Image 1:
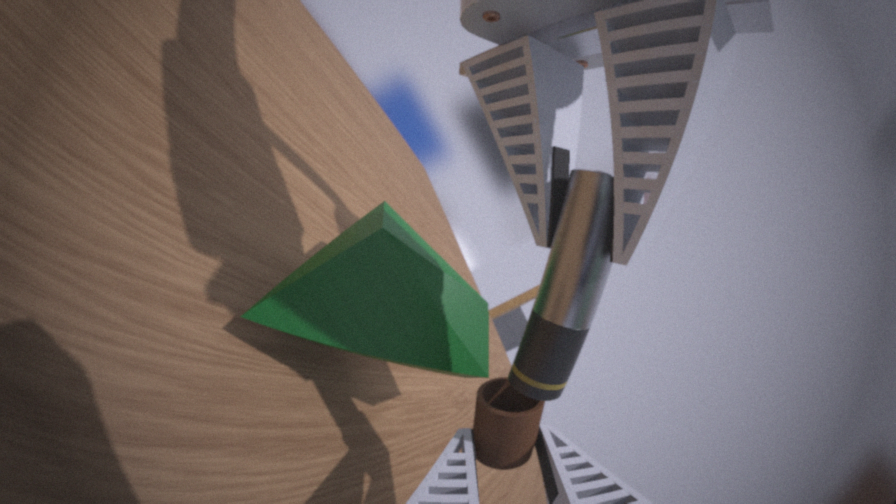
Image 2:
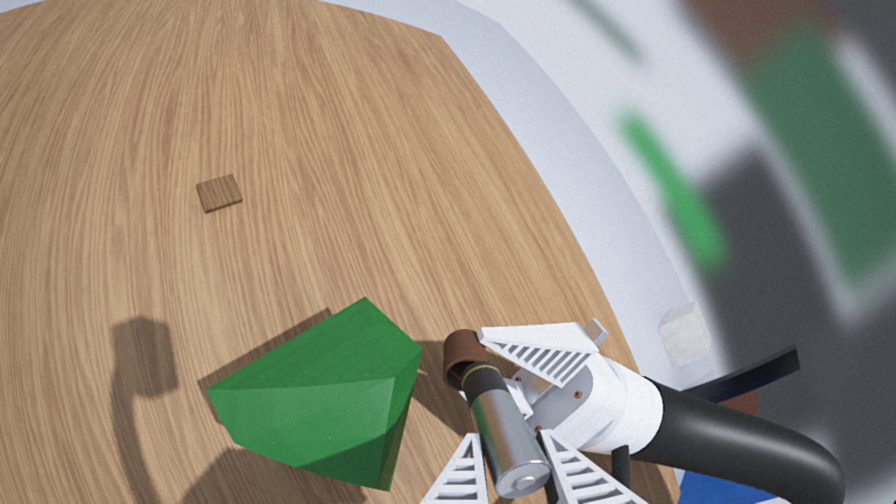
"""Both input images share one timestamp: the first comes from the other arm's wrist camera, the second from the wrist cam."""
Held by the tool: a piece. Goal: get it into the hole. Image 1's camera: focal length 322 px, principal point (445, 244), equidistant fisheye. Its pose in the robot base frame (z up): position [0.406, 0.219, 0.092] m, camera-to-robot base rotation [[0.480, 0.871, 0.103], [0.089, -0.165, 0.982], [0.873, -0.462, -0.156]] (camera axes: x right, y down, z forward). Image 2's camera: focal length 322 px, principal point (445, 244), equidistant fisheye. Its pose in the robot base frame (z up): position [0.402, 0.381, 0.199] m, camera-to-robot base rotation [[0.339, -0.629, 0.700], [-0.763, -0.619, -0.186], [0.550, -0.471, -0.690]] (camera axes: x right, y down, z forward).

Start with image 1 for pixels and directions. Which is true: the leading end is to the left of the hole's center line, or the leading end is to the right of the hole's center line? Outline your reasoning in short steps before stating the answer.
Leading end at (534, 384), hole at (511, 394)
Gap along the axis ≈ 5.6 mm
Pushed straight in, it lands at (532, 398)
Its miss has a component of 21.1 px to the right
Scale that way ≈ 3.05 px/mm
Offset = 21.1 / 3.05 = 6.9 mm
Answer: Right
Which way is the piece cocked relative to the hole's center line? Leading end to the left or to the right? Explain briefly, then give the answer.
Leading end at (534, 384)
50 mm back along its center line: (589, 230)
If it were straight, that would be at (556, 224)
The difference has a component of 33.9 px to the right
At about 3.56 px/mm, that's 33.9 / 3.56 = 9.5 mm
Its rear end leans asin(9.5 / 50) = 11° that way, so its leading end points to the left
Answer: Left
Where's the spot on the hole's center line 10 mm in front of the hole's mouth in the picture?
(515, 369)
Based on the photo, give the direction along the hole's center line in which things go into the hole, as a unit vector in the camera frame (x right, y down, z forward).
[-0.04, 0.98, 0.17]
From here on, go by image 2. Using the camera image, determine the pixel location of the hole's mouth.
(466, 375)
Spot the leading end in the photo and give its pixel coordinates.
(480, 377)
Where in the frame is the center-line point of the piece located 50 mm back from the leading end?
(510, 450)
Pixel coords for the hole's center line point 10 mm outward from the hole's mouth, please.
(467, 389)
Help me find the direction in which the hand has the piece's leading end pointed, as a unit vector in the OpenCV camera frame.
[-0.12, -0.15, 0.98]
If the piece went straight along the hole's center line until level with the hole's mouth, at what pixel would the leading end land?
(479, 369)
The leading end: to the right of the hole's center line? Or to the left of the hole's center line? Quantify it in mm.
Right, 6.3 mm
